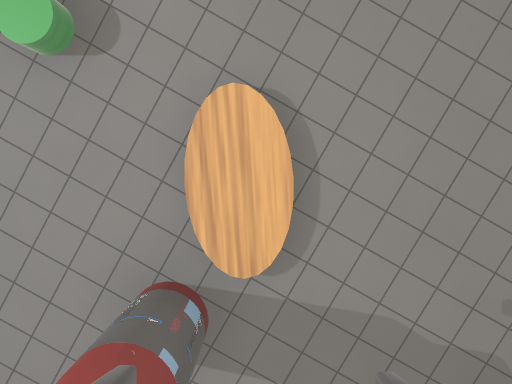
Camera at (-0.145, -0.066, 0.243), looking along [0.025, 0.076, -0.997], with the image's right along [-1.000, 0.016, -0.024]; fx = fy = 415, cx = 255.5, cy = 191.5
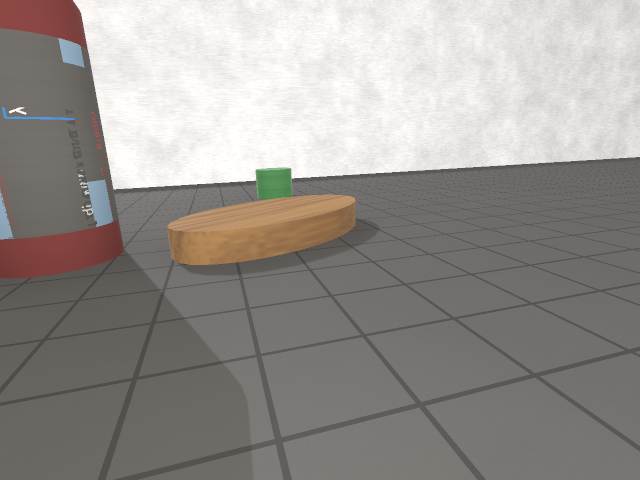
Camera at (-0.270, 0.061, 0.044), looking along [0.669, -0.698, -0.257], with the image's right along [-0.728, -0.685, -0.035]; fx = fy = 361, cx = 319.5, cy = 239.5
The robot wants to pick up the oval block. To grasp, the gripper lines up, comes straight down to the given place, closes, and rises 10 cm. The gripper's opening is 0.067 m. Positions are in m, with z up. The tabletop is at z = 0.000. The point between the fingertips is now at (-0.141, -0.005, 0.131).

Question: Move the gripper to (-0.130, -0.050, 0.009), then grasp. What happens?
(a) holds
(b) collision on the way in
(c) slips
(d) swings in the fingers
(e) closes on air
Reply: a
